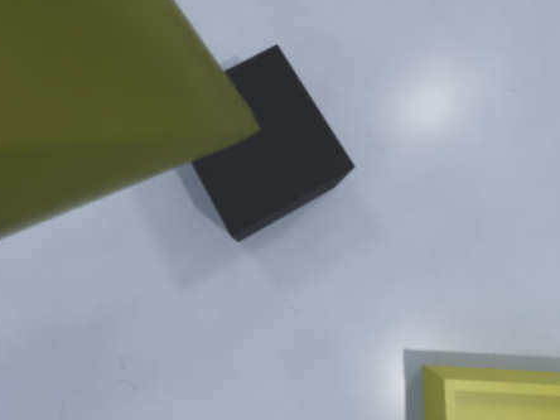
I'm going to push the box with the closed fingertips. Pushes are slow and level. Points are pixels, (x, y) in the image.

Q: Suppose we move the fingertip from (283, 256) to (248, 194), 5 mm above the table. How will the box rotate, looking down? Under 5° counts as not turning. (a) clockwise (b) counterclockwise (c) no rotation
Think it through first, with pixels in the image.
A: In the image, it goes mostly up.
The center of mass is at (256, 150). Projected to the push's height, it's at (257, 160).
The push's line passes left of the center of mass.
Pushing up, left of the center of mass, turns it clockwise.
Answer: a
